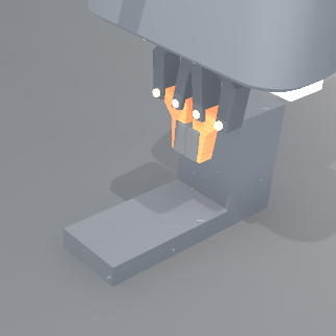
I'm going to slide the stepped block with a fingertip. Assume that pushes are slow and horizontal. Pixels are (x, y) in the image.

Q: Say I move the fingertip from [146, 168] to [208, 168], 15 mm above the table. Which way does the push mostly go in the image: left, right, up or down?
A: right

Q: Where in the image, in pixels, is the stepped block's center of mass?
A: [205, 174]

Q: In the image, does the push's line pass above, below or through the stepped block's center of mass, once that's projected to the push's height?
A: Above it

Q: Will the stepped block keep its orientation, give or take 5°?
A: No.
